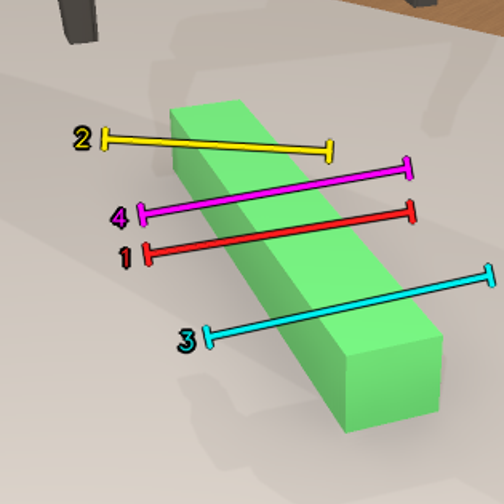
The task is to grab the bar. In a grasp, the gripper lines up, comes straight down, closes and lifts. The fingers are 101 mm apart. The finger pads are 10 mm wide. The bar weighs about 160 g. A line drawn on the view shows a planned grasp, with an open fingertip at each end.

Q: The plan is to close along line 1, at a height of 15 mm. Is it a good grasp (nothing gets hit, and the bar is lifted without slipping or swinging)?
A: Yes.
